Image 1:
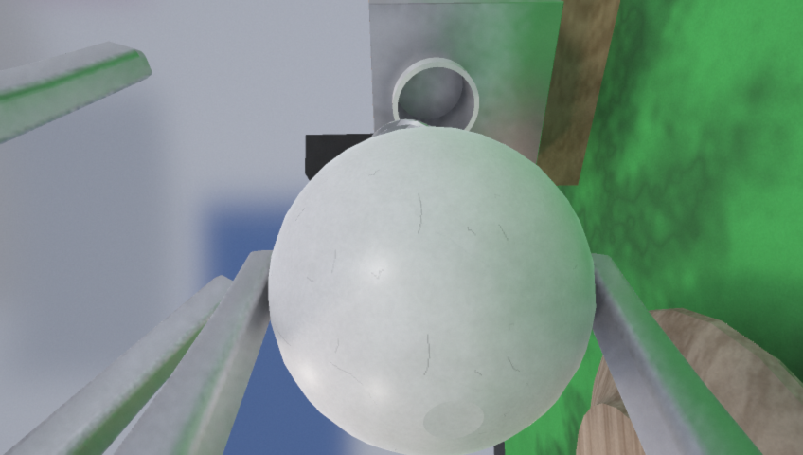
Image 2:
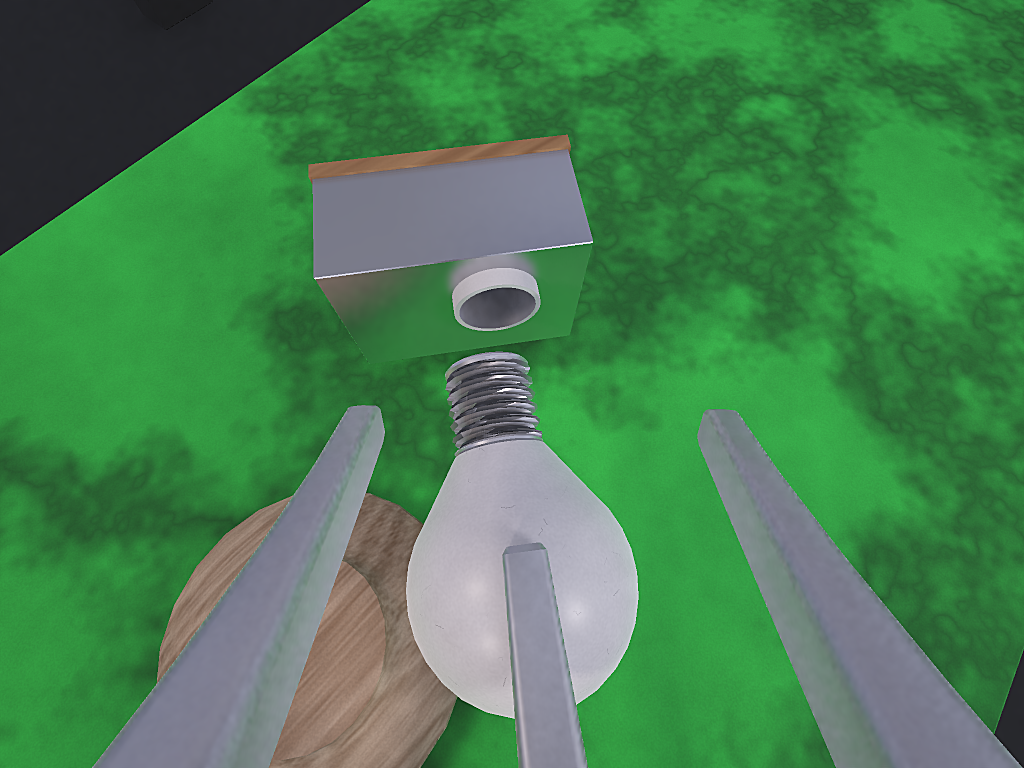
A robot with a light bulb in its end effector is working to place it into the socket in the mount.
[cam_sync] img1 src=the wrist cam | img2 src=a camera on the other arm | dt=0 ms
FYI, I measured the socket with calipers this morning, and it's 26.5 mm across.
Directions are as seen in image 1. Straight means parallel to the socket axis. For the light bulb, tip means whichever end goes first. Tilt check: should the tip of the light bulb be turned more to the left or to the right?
right
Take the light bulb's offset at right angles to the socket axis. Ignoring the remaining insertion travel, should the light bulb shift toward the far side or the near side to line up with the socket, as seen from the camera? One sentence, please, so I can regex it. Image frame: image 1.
It should shift toward the near side.
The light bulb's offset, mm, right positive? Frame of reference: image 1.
-13.2 mm
